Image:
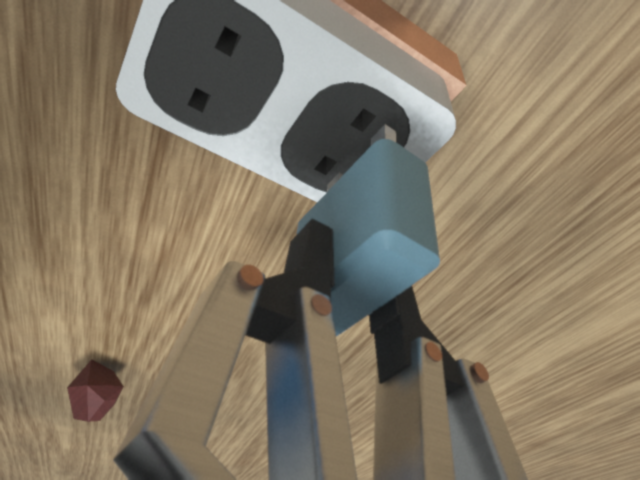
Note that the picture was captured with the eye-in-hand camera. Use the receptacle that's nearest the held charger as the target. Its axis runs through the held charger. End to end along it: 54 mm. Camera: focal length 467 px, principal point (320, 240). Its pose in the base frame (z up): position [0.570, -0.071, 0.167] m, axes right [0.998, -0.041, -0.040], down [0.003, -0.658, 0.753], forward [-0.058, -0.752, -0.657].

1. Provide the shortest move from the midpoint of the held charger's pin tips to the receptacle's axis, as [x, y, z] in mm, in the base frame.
[-5.1, -3.6, 0.0]

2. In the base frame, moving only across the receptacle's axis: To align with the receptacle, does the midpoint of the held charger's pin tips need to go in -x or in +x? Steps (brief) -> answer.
Move right ≈ -5.2 mm, along [1.00, 0.01, 0.00]
Move away from the camera ≈ 3.5 mm, along [0.01, -1.00, 0.00]
x: -5.2 × 1.0 + 3.5 × 0.01 = -5.2 mm
Answer: -x

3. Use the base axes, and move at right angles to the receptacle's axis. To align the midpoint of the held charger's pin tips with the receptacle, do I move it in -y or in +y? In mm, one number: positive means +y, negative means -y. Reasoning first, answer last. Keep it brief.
Move right ≈ -5.2 mm, along [1.00, 0.01, 0.00]
Move away from the camera ≈ 3.5 mm, along [0.01, -1.00, 0.00]
y: -5.2 × 0.01 + 3.5 × -1.0 = -3.6 mm
Answer: -3.6

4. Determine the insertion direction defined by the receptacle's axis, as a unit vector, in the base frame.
[0.00, 0.00, -1.00]

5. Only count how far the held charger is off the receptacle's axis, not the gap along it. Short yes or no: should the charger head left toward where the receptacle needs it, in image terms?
Yes

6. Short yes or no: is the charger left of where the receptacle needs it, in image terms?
No

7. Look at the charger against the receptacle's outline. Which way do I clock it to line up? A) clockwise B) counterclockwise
B

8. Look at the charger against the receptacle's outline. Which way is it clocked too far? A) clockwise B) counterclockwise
A

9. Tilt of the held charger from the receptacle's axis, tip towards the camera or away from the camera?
Away

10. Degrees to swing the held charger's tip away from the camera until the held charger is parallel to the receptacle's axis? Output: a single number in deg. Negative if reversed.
-3

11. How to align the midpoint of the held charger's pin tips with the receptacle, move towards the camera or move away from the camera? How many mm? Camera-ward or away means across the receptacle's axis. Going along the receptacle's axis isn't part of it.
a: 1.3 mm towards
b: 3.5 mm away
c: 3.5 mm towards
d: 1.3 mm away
b

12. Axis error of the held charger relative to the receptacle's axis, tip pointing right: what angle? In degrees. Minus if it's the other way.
2

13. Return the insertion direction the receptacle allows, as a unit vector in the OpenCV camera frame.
[0.04, -0.75, 0.66]

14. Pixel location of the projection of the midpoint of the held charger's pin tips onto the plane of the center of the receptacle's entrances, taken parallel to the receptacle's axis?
(359, 134)

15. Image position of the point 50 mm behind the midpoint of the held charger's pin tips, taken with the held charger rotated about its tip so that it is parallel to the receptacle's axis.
(363, 293)
